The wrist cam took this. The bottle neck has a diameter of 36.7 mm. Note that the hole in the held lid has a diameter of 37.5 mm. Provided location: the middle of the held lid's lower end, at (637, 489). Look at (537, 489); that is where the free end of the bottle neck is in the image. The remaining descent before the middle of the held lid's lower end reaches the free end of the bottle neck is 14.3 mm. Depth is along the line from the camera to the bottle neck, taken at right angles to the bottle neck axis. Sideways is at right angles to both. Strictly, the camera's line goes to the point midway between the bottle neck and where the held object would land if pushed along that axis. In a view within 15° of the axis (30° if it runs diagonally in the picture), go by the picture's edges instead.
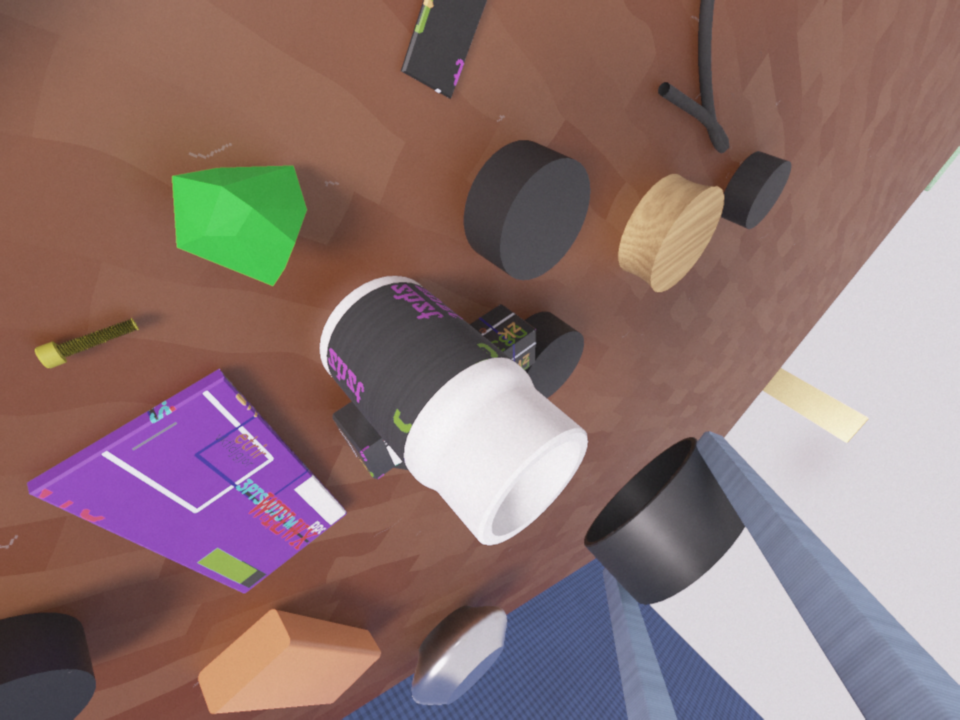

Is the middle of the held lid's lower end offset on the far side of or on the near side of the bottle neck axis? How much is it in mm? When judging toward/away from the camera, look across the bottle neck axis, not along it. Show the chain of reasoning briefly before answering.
Leading end at (637, 489), bottle neck at (537, 489)
Gap along the axis ≈ 14.3 mm
Pushed straight on, it lands at (595, 453)
Its miss has a component of 19.4 px to the far side
Scale that way ≈ 1.07 px/mm
Offset = 19.4 / 1.07 = 18.1 mm
Answer: far side, 18.1 mm

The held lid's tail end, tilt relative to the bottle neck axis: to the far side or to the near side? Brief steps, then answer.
If it were straight, the held lid would be seen about 81° from end-on
It's seen about 100° from end-on
Its tail end leans 100 - 81 = 19° to the far side, so its leading end points to the near side
Answer: far side

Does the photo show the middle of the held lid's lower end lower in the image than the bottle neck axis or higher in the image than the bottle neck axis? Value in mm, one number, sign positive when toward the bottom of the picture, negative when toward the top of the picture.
-17.0

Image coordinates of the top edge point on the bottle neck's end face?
(585, 435)

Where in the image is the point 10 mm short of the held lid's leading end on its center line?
(666, 519)

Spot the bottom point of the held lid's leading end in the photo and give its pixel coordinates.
(583, 544)

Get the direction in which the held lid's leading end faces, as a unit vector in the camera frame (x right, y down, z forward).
[-0.68, -0.69, 0.22]

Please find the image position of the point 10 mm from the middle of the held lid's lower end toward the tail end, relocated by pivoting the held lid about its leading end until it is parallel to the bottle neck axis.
(670, 517)

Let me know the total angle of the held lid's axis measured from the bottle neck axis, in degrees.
19°
